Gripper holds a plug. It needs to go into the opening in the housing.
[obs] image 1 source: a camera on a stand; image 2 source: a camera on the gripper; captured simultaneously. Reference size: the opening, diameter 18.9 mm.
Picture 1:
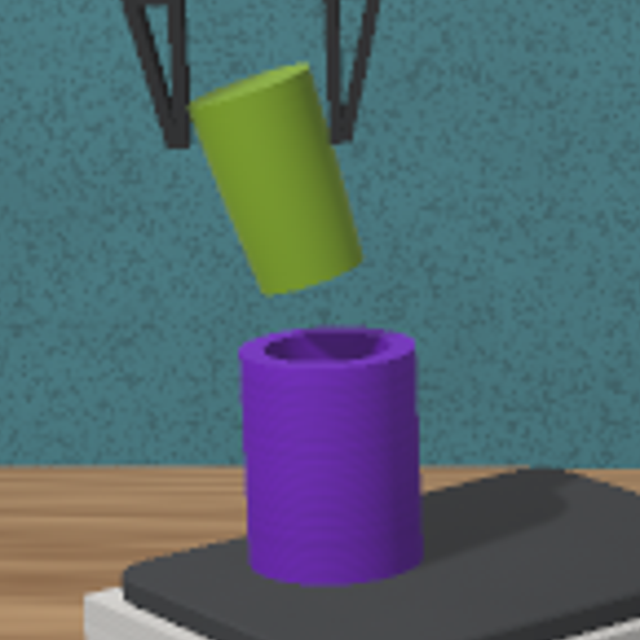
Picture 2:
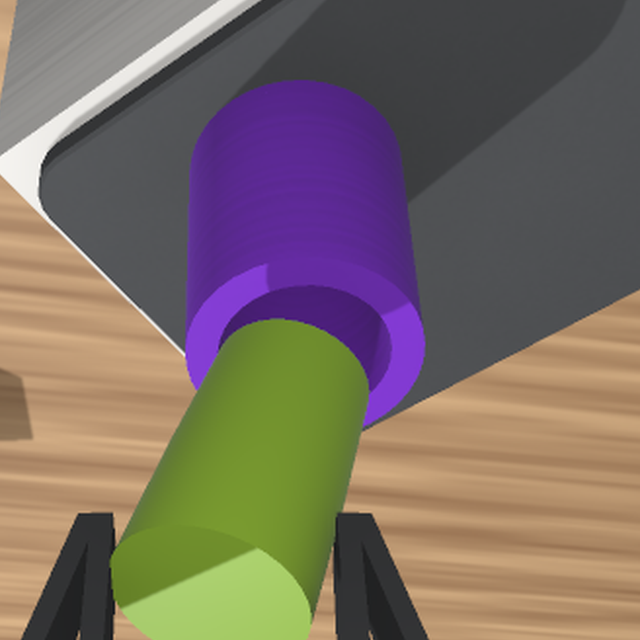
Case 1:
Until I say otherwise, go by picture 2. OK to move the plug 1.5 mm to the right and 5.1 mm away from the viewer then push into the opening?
Not yet. Swing the plug's tail end 16 degrees to the right, pivoting on its leading end. Then make that move, and slide it straight in.

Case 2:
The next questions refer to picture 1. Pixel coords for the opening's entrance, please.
(327, 347)

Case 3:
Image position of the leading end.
(312, 275)

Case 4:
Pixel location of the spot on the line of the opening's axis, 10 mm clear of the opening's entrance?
(324, 281)

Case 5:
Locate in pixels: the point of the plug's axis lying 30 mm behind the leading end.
(247, 85)

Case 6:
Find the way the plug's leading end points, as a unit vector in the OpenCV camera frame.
[0.32, 0.93, 0.17]

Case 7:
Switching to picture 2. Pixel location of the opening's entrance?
(304, 354)

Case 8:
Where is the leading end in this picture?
(291, 382)

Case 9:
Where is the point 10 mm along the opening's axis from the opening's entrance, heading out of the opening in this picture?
(308, 418)

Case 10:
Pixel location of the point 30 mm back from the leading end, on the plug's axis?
(208, 599)

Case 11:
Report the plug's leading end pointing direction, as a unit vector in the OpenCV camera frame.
[0.28, -0.74, 0.61]

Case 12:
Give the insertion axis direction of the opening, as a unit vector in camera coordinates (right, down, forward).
[0.00, -0.78, 0.63]

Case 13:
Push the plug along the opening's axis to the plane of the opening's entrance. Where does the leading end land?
(289, 319)

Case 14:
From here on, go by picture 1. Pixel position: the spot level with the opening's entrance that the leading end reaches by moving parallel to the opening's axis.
(315, 339)
